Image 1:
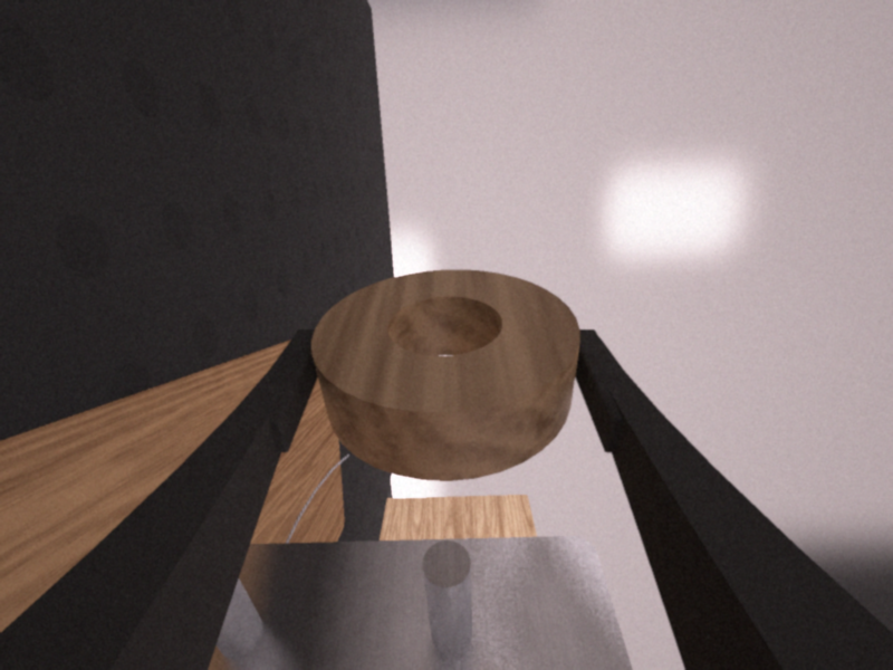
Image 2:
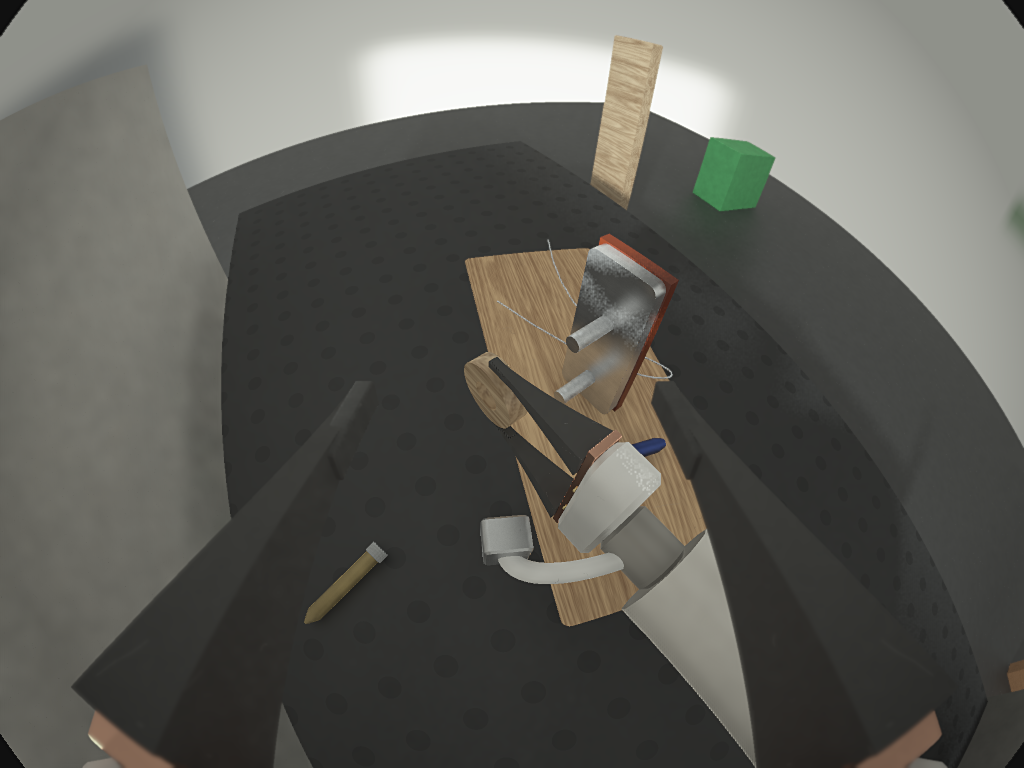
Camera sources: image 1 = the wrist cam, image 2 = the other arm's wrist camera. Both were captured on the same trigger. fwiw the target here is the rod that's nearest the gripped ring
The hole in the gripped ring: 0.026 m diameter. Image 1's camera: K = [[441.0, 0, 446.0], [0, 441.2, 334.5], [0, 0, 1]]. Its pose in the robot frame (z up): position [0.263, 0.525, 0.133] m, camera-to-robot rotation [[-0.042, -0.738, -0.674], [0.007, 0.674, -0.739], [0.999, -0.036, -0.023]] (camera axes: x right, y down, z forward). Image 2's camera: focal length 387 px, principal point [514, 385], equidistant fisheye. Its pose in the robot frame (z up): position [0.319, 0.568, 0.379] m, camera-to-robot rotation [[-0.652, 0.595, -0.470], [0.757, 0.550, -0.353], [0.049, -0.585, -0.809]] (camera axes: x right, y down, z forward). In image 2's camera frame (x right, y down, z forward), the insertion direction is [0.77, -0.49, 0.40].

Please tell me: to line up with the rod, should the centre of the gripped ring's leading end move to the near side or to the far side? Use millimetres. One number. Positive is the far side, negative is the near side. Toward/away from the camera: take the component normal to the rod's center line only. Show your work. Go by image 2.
Image 2: leading end at [503, 384], rod at [572, 344]
Image 1: leading end at [448, 384], rod at [446, 562]
Let g be the gap along the axis, d the offset away from image 2's camera, and s the offset downward in image 2
s ≈ -1.9 mm
In image 2 it looks 62.6 mm out along the axis: 0.83 g + 0.56 d = 62.6
In image 1 it looks 3.7 mm across the axis (right is positive): -0.84 d - 0.54 s = 3.7
Solving: g = 77.6 mm, d = -3.2 mm
=> +3.2
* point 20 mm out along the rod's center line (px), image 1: [443, 527]
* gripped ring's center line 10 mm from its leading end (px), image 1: [446, 351]
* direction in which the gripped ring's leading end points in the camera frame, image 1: [0.05, 0.84, 0.53]
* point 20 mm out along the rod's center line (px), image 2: [556, 354]
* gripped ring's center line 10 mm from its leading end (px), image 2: [493, 391]
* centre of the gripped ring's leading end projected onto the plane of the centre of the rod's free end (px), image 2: [572, 341]
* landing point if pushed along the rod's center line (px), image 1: [457, 562]
